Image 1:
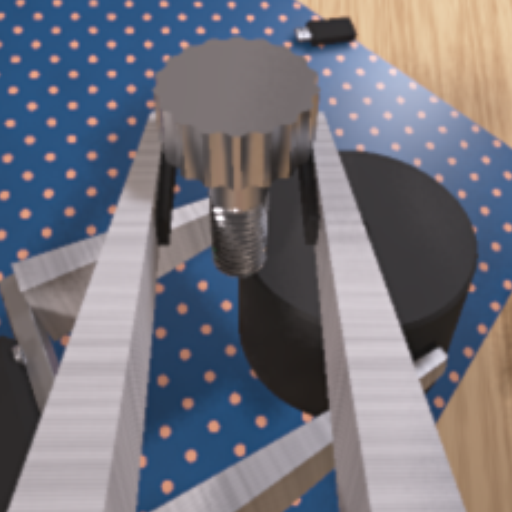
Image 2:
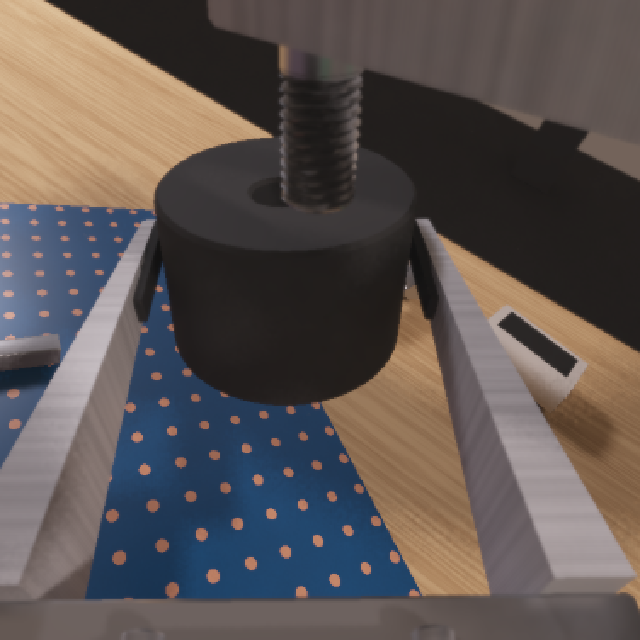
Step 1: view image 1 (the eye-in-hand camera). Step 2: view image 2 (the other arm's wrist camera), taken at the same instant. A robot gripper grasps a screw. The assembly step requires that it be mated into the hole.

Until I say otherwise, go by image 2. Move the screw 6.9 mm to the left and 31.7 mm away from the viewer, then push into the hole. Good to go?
Yes. It's already straight, so go ahead.
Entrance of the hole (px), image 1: x=339, y=230
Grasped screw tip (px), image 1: x=239, y=256
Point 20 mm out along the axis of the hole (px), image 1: x=346, y=174
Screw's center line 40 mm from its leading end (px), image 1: x=237, y=113
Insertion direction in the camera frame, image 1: [-0.02, 0.77, 0.64]
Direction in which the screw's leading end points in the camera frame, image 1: [-0.01, 0.77, 0.64]
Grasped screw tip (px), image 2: x=317, y=197
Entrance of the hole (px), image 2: x=281, y=191
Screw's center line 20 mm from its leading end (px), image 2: x=321, y=71
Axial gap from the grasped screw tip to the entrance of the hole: 15.0 mm
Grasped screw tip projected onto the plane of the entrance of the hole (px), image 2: x=315, y=272
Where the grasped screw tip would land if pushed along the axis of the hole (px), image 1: x=239, y=298
